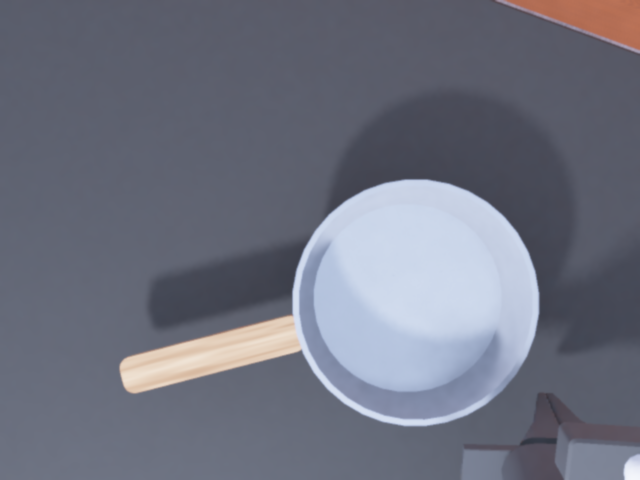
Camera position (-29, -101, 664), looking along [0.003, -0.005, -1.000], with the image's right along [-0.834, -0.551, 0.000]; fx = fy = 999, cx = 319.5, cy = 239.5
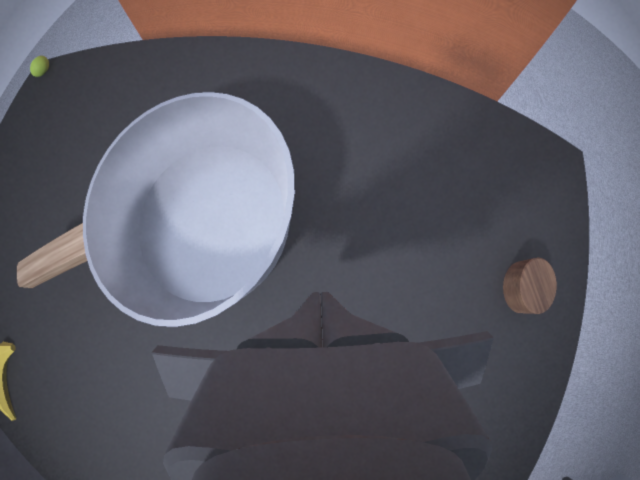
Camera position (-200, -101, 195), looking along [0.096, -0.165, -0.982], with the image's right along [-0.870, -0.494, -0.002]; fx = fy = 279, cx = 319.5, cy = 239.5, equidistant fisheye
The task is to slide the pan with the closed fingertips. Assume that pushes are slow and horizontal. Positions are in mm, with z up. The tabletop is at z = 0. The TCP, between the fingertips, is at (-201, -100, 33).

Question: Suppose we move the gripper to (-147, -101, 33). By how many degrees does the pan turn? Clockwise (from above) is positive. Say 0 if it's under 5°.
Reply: 0
